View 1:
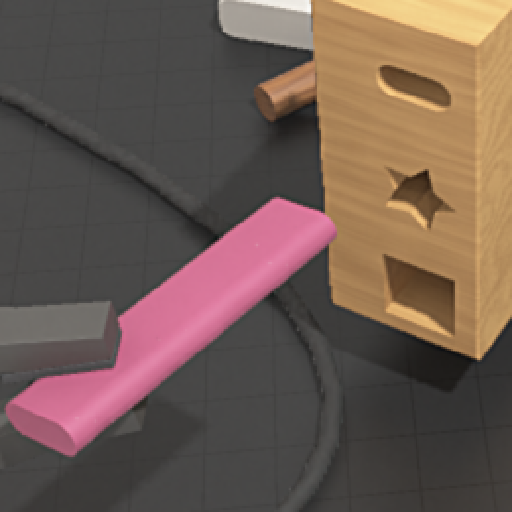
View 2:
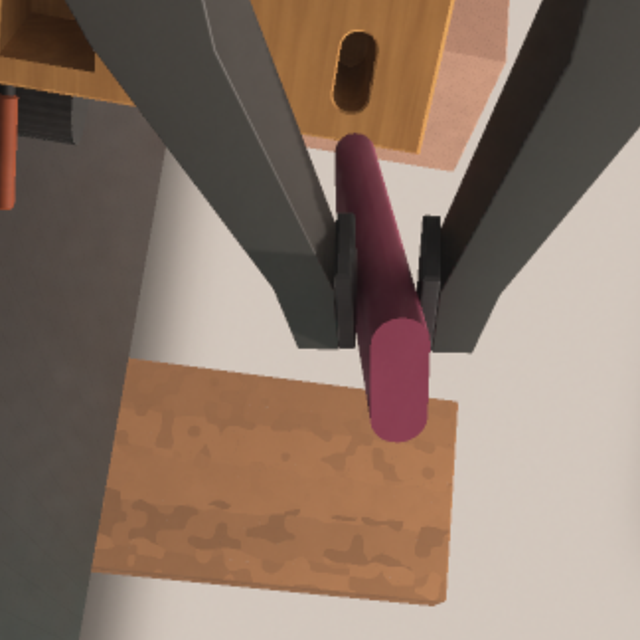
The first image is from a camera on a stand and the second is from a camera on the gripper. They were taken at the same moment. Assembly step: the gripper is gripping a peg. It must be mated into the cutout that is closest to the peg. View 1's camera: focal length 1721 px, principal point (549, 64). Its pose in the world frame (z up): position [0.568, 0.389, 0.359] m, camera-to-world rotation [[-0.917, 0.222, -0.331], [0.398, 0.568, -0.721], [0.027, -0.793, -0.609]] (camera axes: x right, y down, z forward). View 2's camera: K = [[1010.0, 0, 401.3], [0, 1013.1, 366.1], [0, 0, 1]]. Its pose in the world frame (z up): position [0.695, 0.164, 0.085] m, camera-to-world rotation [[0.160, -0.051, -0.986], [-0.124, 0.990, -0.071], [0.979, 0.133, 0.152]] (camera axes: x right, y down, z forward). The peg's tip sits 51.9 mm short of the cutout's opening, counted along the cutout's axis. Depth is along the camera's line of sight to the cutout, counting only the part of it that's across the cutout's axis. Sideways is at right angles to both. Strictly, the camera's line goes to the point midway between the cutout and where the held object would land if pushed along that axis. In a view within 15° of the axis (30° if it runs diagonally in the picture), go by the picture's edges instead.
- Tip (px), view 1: (302, 219)
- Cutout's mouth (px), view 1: (413, 88)
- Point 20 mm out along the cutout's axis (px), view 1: (371, 135)
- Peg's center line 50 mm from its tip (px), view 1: (139, 350)
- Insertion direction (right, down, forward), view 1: [0.44, -0.54, 0.72]
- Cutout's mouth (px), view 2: (354, 73)
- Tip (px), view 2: (355, 180)
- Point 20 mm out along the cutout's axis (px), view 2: (354, 107)
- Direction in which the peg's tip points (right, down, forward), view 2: [-0.12, -0.50, 0.86]
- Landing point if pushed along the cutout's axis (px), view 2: (354, 80)
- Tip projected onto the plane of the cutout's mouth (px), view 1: (419, 89)
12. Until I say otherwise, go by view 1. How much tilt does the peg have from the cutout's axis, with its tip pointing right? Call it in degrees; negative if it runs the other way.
+7.8
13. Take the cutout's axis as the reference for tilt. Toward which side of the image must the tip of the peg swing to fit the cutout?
Left
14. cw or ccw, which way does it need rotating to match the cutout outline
cw
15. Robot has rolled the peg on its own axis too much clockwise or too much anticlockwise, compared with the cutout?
anticlockwise
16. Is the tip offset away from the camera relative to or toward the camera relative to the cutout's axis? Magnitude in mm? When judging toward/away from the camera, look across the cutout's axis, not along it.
Toward, 1.0 mm
